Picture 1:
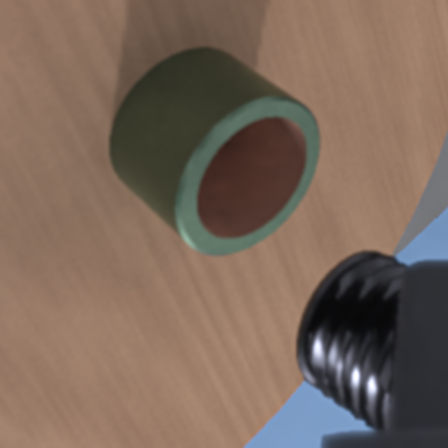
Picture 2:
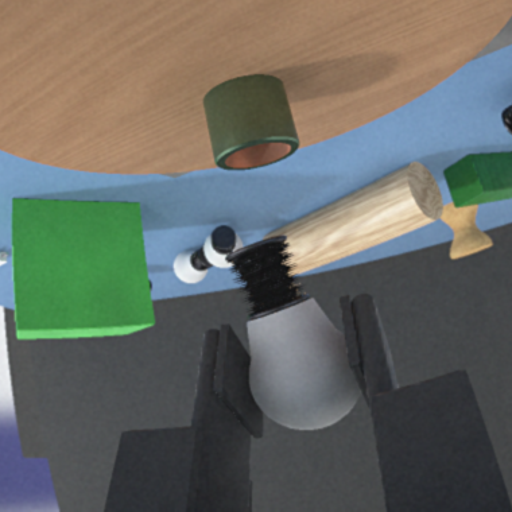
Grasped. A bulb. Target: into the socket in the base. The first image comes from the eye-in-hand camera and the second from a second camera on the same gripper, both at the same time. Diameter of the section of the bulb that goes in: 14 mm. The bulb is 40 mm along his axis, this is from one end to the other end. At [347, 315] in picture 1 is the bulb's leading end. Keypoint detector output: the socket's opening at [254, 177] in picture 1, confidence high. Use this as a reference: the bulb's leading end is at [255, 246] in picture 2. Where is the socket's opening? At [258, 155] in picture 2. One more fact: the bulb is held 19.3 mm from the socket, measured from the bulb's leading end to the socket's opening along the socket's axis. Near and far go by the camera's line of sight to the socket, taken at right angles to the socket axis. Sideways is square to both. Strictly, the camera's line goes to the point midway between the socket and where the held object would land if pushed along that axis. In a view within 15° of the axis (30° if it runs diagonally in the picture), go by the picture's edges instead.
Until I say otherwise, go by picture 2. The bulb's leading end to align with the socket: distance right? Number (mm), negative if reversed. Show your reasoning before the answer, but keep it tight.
Leading end at [255, 246], socket at [258, 155]
Gap along the axis ≈ 19.3 mm
Pushed straight in, it lands at [235, 158]
Its miss has a component of 23.0 px left
Scale that way ≈ 4.62 px/mm
Offset = 23.0 / 4.62 = 5.0 mm
=> 5.0
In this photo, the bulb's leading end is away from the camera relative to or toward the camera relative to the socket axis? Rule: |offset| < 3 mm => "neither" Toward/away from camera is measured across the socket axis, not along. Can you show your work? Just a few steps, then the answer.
Picture 2: leading end at [255, 246], socket at [258, 155]
Picture 1: leading end at [347, 315], socket at [254, 177]
Let g be the gap along the axis, d the offset away from picture 2's camera, and s the offset to the right in picture 2
s ≈ -5.0 mm
In picture 2 it looks 17.8 mm out along the axis: 0.95 g + 0.3 d + 0.01 s = 17.8
In picture 1 it looks 4.7 mm across the axis (down is positive): -0.71 d - 0.71 s = 4.7
Solving: g = 19.3 mm, d = -1.6 mm
=> neither
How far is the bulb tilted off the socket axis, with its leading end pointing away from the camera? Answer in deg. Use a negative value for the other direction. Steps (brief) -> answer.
If it were straight, the bulb would be seen about 83° from end-on
It's seen about 84° from end-on
Its tail end leans 84 - 83 = 1° away from the camera, so its leading end points toward the camera
=> -1
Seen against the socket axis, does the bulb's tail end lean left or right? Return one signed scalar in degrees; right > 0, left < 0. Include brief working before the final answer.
Leading end at [255, 246]
30 mm back along its center line: [308, 381]
If it were straight, that would be at [290, 387]
The difference has a component of 18.8 px right
At about 5.06 px/mm, that's 18.8 / 5.06 = 3.7 mm
Its tail end leans asin(3.7 / 30) = 7° that way, so its leading end points left
=> 7
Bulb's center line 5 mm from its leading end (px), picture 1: [381, 337]
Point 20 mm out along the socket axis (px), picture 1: [370, 269]
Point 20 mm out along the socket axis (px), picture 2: [279, 244]
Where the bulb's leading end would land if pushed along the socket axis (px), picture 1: [237, 221]
